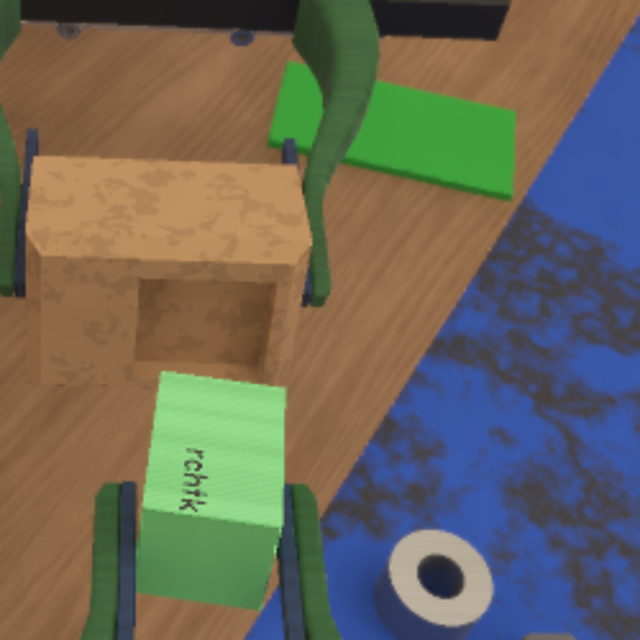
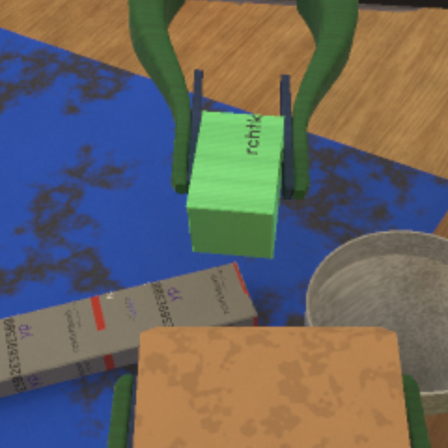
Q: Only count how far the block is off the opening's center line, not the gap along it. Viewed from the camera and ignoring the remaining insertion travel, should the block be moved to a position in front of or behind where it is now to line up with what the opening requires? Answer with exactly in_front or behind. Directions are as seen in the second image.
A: behind
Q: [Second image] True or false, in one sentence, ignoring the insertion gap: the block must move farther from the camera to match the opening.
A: True, it must move farther from the camera.
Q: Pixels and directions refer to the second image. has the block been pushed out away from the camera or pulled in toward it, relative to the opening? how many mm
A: pulled in toward the camera, 5.2 mm
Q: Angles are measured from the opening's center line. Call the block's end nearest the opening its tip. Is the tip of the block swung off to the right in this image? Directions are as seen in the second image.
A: No.
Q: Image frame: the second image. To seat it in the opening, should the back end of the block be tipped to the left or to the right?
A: left
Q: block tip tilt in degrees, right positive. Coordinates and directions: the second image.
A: -7
